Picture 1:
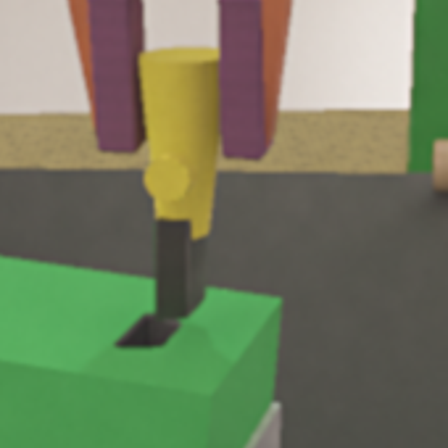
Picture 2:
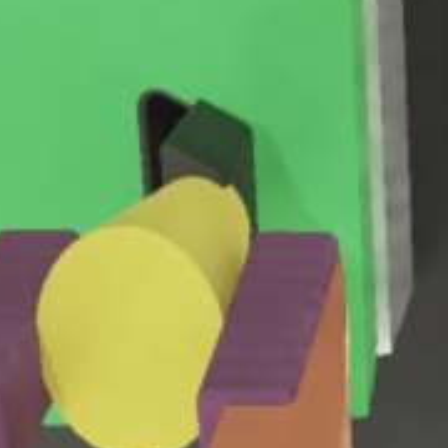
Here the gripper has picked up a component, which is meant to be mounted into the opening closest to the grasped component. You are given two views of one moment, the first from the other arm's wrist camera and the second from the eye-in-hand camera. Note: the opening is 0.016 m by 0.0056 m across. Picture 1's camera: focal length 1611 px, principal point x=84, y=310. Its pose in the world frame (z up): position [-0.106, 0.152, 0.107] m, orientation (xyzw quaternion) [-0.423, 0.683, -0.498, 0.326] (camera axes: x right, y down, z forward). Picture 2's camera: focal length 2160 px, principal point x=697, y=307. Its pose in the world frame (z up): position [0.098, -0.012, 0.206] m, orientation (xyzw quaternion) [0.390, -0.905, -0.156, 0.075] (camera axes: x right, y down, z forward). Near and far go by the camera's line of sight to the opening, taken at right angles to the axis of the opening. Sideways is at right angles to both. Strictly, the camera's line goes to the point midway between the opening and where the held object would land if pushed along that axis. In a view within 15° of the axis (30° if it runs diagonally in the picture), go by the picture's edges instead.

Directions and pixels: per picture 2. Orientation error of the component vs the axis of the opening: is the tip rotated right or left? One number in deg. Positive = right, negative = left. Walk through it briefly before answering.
Tip at x=230, y=186
30 mm back along its center line: x=150, y=314
If it were straight, that would be at x=181, y=316
The difference has a component of 28.9 px left
At about 15.41 px/mm, that's 28.9 / 15.41 = 1.9 mm
Its rear end leans asin(1.9 / 30) = 4° that way, so its tip points right
Final answer: 4

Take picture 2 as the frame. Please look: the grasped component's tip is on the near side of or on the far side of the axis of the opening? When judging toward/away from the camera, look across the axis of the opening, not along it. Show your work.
Picture 2: tip at x=230, y=186, opening at x=185, y=191
Picture 1: tip at x=183, y=307, opening at x=150, y=331
Let g be the gap along the axis, d the offset away from picture 2's camera, and s the offset to the right in picture 2
s ≈ 3.1 mm
In picture 2 it looks -1.7 mm out along the axis: 0.32 g + 0.95 d - 0.03 s = -1.7
In picture 1 it looks 3.7 mm out along the axis: 0.95 g - 0.25 d - 0.21 s = 3.7
Solving: g = 3.8 mm, d = -3.0 mm
Final answer: near side

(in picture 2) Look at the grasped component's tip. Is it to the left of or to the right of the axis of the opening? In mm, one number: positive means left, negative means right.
-3.1
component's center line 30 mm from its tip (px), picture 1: x=184, y=96
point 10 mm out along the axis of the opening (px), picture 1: x=155, y=264
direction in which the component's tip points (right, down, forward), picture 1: [0.01, 0.96, 0.29]
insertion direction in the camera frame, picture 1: [-0.05, 0.95, 0.32]
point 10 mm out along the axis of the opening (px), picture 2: x=168, y=228
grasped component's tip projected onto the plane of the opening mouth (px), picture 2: x=235, y=173
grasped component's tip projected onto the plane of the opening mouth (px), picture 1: x=181, y=333
